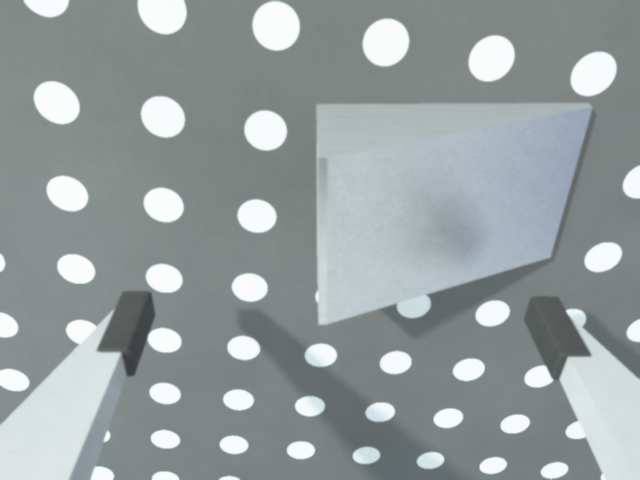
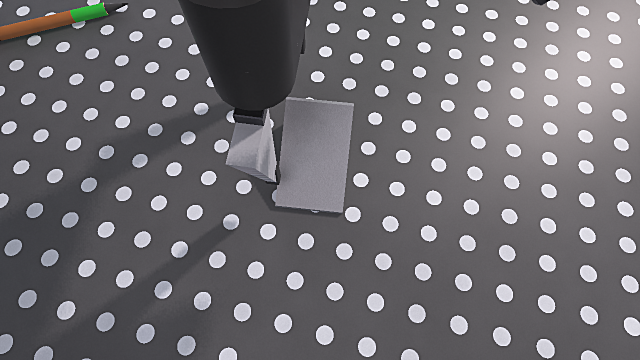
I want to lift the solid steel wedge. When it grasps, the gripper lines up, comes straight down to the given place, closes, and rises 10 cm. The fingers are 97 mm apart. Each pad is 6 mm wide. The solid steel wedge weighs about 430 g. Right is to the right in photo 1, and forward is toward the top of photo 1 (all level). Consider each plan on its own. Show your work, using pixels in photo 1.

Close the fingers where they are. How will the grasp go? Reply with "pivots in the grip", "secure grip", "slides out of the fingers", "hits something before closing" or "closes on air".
Open fingertips: (154, 303) and (526, 308)
Their height above the table: 25 mm
Way in: clear.
The fingers overlap it by 6 mm from their tips.
They meet a corner or a slope.
That's too steep for friction to hold.
Answer: slides out of the fingers

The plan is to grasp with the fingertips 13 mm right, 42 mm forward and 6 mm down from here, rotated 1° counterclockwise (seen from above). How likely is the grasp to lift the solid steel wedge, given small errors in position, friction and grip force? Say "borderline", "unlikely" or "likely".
Open fingertips: (189, 146) and (614, 151)
Their height above the table: 19 mm
Way in: clear.
The fingers overlap it by 12 mm from their tips.
They meet a corner or a slope.
That's too steep for friction to hold.
Answer: unlikely

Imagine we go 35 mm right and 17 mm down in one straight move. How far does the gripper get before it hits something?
Path of the gripper's tip: (341, 305) to (461, 268)
Height above the table: 25 mm to 9 mm
Nothing is in the way.
Answer: All the way
